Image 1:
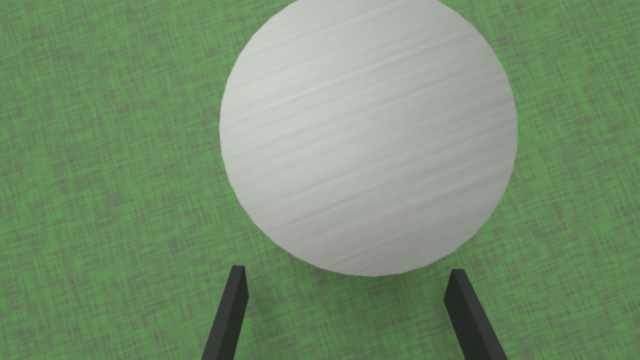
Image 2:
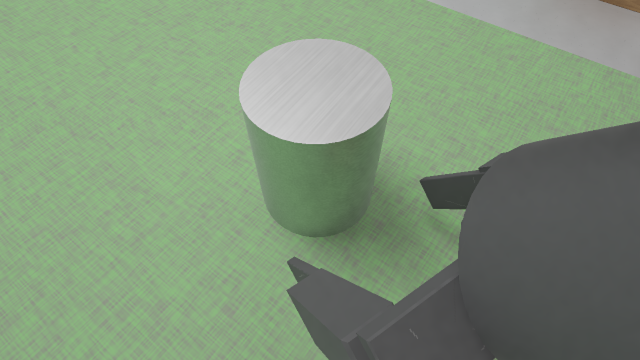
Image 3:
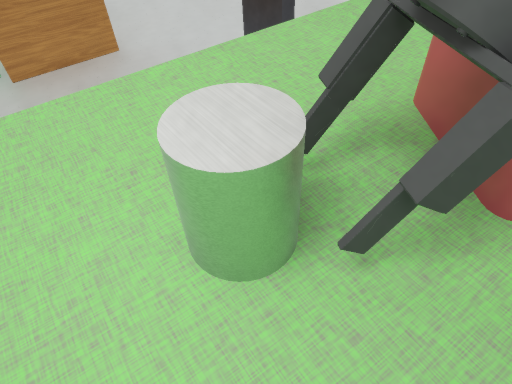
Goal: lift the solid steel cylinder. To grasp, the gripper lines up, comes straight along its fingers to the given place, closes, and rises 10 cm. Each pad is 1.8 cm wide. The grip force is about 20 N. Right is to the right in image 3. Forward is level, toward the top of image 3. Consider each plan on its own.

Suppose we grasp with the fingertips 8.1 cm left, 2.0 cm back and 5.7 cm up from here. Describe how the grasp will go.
It slips out of the fingers as they lift.

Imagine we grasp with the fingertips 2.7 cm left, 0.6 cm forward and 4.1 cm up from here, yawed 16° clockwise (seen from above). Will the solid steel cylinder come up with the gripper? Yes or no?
No
